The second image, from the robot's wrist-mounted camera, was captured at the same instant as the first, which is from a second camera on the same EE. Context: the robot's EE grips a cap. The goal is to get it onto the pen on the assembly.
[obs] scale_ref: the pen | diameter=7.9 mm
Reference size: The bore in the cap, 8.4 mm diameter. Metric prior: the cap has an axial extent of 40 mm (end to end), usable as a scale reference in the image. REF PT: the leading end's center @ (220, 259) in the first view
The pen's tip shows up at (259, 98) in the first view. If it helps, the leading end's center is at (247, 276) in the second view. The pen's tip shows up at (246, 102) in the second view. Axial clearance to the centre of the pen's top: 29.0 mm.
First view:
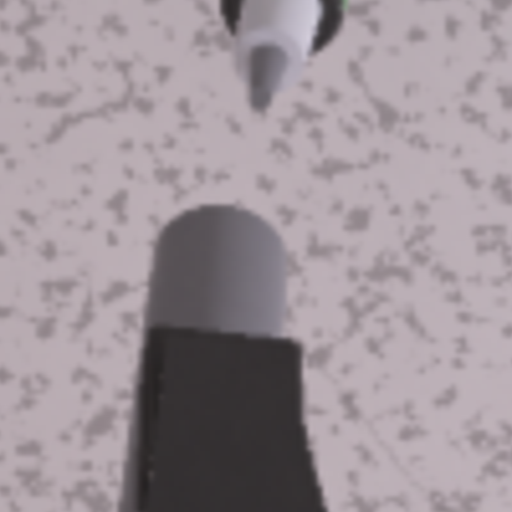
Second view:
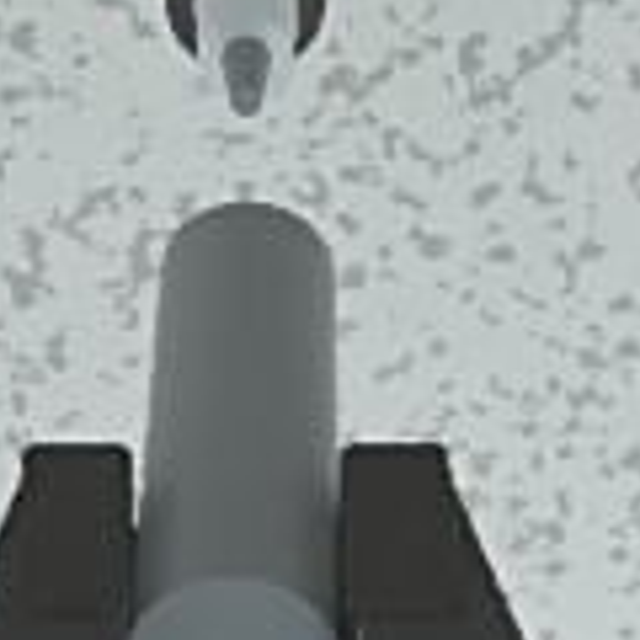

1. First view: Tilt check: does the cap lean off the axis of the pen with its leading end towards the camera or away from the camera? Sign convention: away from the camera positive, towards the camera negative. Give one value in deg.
-1.0
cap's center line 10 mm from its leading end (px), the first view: (213, 328)
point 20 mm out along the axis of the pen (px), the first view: (233, 205)
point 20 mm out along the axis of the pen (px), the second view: (247, 218)
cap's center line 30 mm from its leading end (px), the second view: (237, 550)
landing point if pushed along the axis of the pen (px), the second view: (246, 101)
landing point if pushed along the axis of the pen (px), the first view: (258, 98)
